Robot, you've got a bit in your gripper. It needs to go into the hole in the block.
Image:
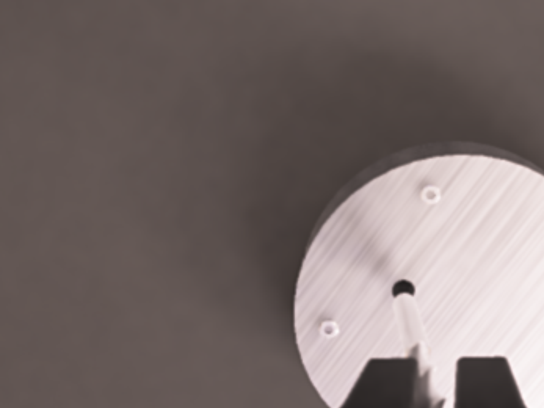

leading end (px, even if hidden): [404, 303]
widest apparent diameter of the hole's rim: 24 px
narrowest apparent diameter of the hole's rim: 22 px
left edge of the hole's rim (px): [391, 292]
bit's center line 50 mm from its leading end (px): [431, 402]
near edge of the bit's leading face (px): [403, 295]
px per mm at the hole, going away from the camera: 4.0
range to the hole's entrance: 19.2 cm
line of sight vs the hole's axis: 20°
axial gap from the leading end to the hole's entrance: 5.6 mm
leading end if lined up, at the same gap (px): [404, 298]
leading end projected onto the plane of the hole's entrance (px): [403, 295]

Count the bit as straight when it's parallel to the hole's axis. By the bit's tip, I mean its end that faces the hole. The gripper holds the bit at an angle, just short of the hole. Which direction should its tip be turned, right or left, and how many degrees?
Right, 3 degrees

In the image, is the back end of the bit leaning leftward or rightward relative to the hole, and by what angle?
Rightward, 3°

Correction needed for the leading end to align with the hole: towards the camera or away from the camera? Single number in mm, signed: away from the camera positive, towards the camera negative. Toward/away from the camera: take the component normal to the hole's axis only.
-1.2
